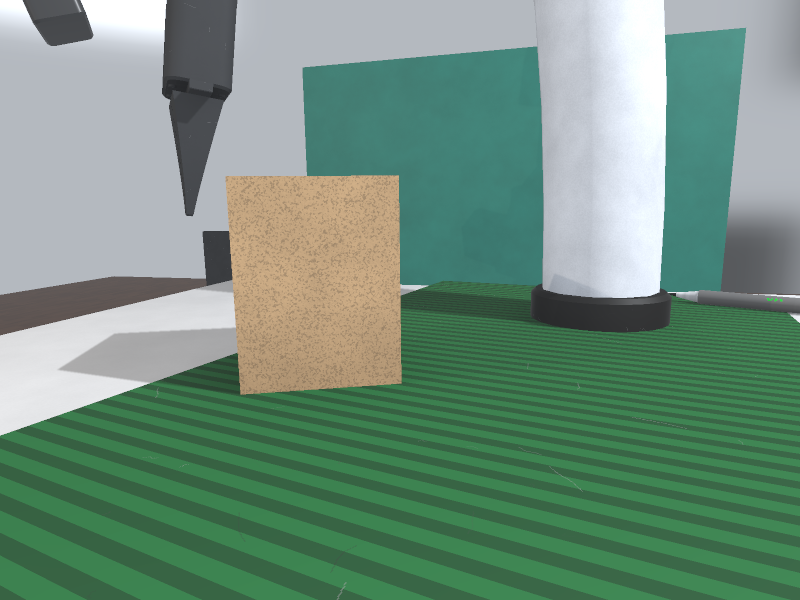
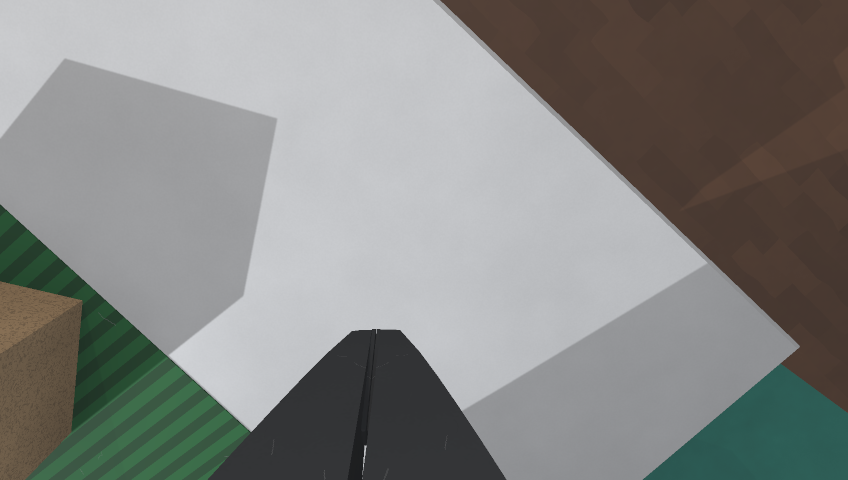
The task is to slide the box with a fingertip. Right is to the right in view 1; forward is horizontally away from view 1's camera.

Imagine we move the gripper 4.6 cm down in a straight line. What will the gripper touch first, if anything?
Nothing
